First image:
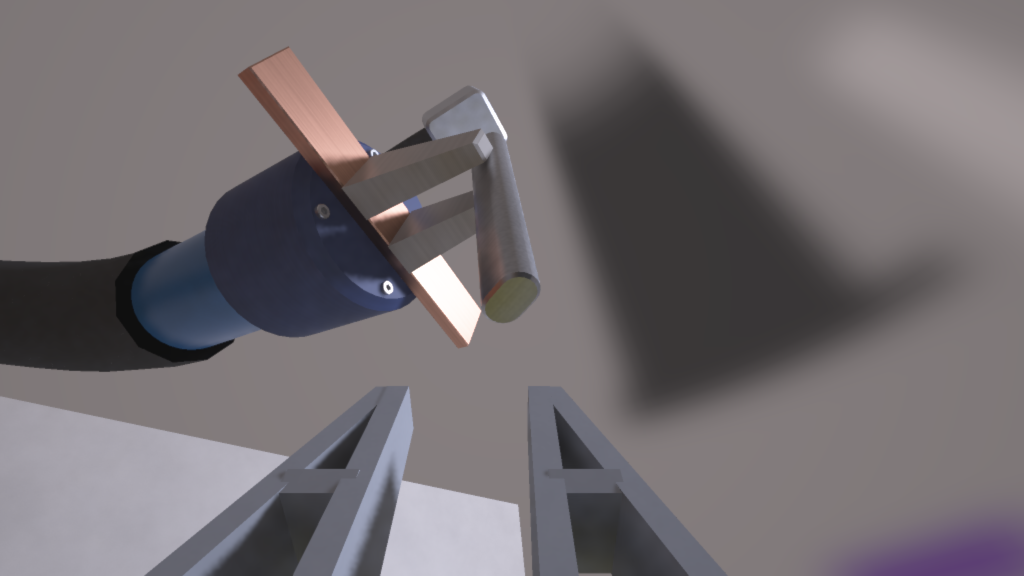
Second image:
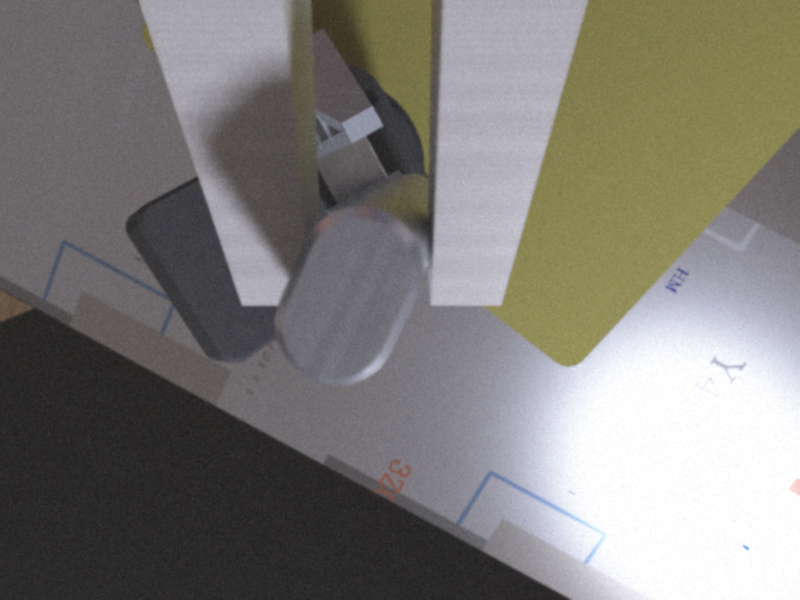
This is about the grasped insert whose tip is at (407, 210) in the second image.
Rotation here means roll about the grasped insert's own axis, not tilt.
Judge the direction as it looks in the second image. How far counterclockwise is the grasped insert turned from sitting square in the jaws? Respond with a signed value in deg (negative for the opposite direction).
-25

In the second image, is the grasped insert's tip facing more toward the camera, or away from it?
Away
